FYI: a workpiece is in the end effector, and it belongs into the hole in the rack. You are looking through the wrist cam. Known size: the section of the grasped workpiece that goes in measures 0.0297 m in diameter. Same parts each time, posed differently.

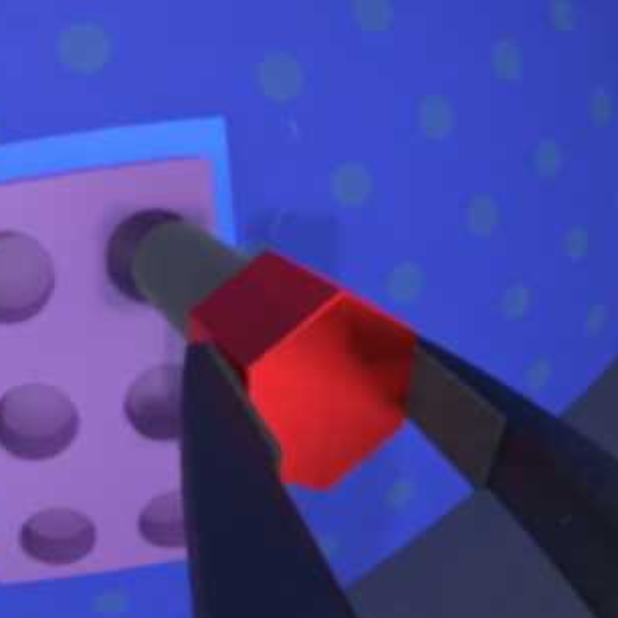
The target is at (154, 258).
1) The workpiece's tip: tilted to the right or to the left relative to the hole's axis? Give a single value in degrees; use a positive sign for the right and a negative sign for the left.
-7.8

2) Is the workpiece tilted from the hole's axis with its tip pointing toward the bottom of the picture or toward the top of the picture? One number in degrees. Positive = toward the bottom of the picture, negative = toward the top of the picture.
-1.4

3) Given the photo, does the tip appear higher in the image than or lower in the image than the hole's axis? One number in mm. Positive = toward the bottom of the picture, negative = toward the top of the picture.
0
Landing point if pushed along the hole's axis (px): (171, 259)

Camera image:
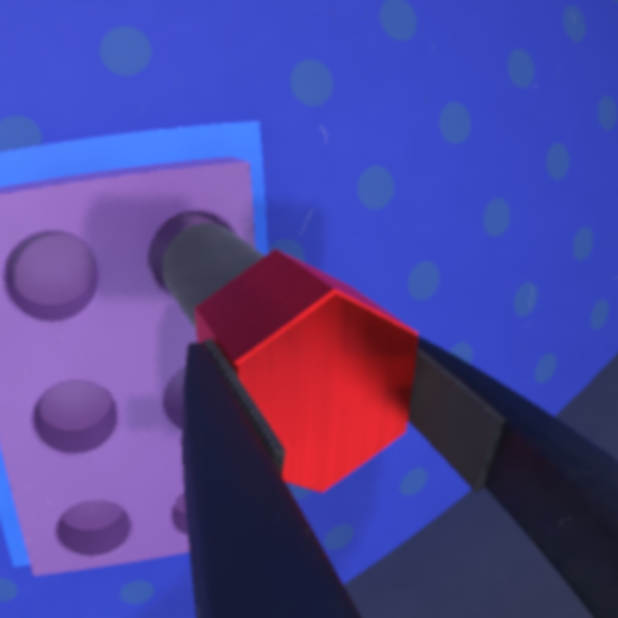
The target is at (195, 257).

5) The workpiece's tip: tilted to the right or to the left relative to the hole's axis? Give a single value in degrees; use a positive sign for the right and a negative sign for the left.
0.0

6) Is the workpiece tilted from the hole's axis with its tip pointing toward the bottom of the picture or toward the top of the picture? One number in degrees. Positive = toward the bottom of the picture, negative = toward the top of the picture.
0.0

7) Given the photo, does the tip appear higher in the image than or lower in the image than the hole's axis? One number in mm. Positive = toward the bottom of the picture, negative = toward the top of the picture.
0
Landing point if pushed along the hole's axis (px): (197, 258)

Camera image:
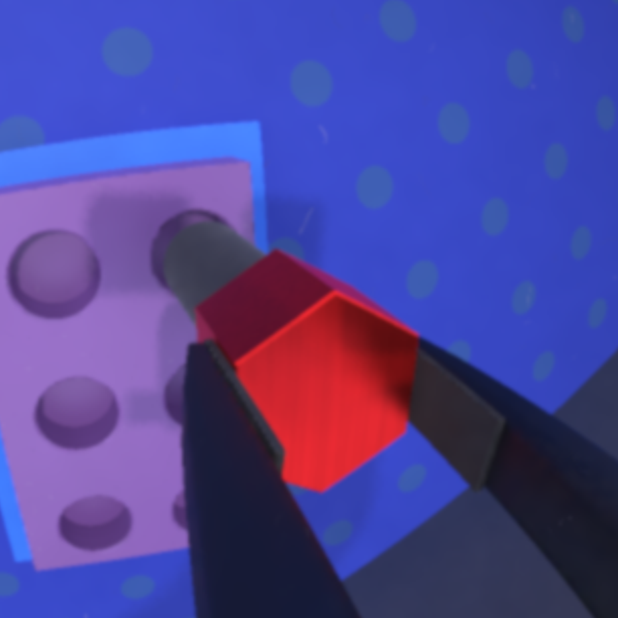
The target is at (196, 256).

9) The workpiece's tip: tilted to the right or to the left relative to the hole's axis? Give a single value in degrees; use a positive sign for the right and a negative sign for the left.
0.2

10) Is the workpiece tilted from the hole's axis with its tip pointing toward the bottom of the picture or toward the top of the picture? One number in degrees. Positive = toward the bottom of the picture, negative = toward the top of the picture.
-0.1

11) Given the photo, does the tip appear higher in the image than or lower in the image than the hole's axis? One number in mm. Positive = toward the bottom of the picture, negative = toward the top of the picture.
-1
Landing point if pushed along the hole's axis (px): (196, 254)

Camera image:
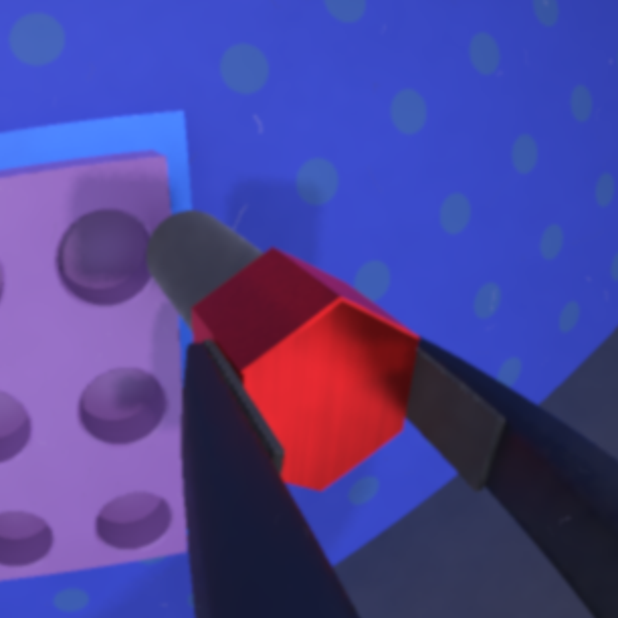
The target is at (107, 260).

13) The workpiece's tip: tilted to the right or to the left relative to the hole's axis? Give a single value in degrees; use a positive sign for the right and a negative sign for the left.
-2.3

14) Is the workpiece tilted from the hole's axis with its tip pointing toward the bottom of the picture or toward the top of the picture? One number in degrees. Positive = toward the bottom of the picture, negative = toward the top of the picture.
-1.7

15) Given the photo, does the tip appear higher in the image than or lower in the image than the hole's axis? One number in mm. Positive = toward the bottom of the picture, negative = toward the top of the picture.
-3
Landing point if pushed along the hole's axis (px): (188, 252)

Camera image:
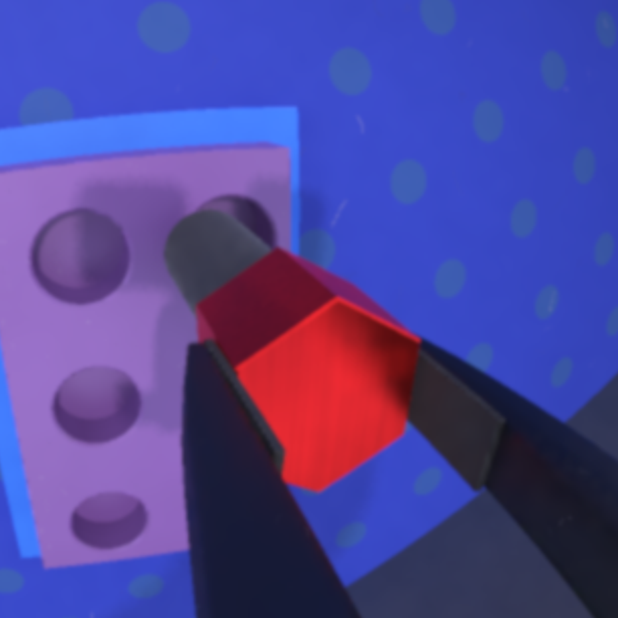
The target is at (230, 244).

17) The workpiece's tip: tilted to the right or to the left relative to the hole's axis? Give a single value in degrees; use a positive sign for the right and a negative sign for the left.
0.1

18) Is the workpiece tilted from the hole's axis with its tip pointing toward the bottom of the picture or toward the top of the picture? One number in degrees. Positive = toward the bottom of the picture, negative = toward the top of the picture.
-2.1

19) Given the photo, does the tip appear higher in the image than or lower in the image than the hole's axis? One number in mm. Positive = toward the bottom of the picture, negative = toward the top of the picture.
3
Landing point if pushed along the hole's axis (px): (205, 250)
